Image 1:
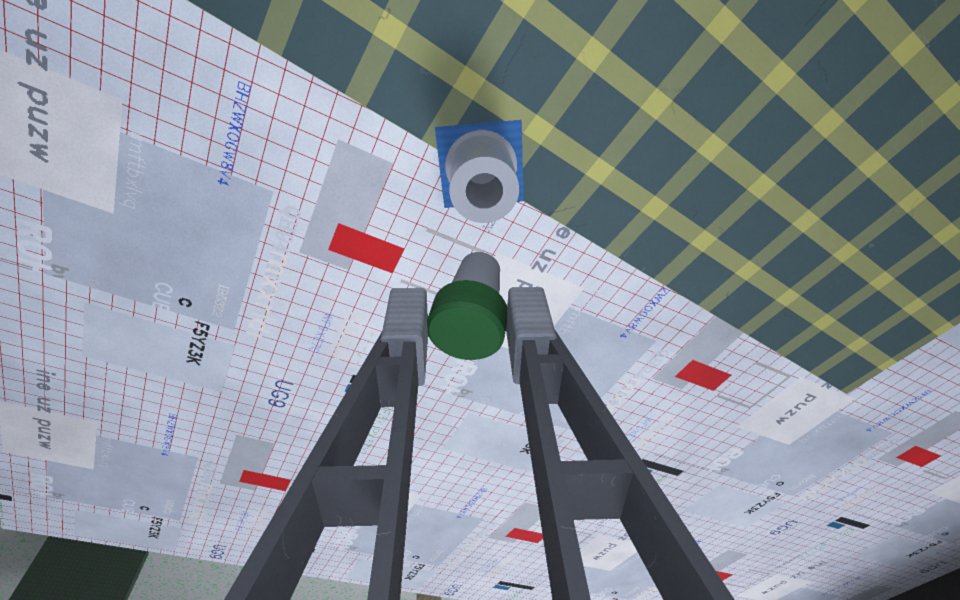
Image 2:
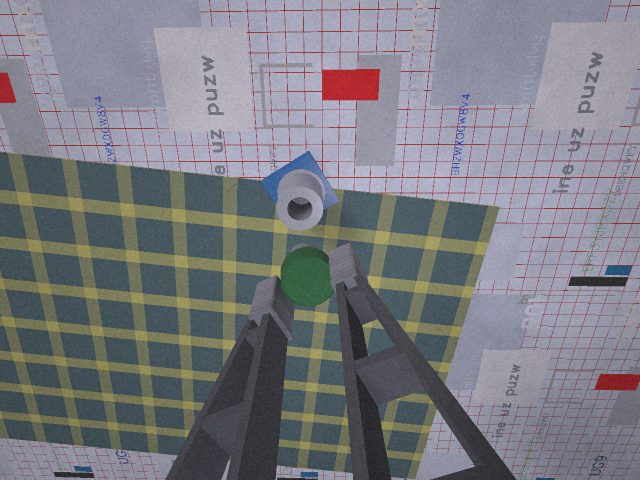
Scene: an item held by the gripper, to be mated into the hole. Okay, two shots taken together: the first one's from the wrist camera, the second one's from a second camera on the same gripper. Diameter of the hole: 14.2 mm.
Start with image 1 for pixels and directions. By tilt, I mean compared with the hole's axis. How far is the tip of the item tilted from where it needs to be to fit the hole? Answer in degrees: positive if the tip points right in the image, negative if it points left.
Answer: +11°
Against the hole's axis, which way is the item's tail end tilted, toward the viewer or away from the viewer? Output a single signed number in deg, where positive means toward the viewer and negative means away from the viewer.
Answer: -5
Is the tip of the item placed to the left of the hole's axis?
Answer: Yes
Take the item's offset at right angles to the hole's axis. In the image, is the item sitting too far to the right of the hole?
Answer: No
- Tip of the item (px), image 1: (480, 268)
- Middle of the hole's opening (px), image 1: (484, 191)
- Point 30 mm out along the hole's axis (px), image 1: (488, 225)
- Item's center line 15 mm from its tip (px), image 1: (472, 302)
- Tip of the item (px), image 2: (303, 256)
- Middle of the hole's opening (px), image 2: (299, 209)
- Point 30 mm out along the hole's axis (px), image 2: (297, 231)
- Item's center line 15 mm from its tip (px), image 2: (306, 269)
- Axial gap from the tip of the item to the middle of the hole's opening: 58 mm
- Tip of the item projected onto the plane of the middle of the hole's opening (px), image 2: (305, 206)
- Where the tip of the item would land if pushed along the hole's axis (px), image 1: (474, 191)
